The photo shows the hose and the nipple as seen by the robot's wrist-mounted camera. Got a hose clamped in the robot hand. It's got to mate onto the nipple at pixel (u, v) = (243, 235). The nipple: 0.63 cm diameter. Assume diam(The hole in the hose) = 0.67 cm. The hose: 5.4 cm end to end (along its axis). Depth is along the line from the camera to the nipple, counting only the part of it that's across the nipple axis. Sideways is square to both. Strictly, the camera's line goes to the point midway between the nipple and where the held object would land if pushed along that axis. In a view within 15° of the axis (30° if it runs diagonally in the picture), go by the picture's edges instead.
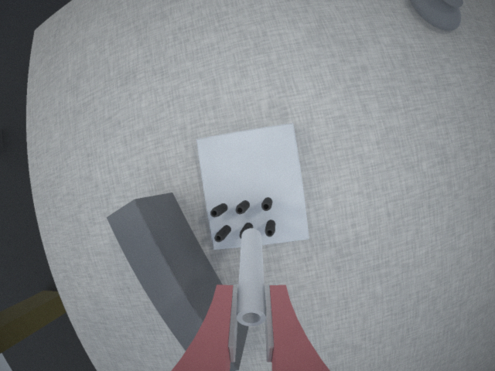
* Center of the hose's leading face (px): (251, 236)
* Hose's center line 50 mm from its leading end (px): (251, 309)
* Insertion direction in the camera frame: [0.13, -0.05, 0.99]
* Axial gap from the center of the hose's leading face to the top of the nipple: 10.4 mm
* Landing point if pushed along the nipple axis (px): (253, 231)
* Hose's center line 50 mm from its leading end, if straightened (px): (235, 272)

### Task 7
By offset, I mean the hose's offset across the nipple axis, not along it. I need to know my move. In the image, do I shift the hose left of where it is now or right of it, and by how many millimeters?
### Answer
Left of it, 4.2 mm

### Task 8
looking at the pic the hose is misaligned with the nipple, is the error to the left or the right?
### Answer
to the right

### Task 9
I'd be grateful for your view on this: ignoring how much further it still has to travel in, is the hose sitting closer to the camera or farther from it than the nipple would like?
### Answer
closer

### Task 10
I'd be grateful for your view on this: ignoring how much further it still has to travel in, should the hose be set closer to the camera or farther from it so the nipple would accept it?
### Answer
farther

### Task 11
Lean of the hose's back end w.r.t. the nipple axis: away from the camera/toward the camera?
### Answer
Away

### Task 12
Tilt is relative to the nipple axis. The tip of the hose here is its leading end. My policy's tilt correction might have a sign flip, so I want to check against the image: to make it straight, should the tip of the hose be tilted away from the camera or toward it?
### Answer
The tip should be tilted away from the camera.
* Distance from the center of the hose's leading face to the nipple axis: 6.4 mm
